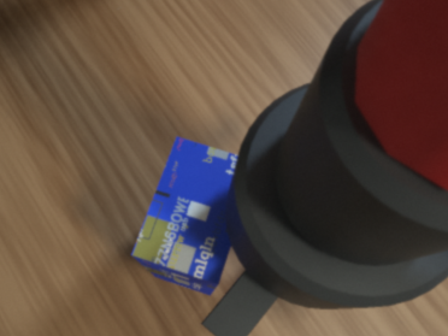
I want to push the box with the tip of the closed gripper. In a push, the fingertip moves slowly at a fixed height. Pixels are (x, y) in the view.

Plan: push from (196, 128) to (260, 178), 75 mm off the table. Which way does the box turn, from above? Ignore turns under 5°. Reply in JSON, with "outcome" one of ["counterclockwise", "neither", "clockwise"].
{"outcome": "clockwise"}

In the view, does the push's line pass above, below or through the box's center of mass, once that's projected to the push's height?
Above it
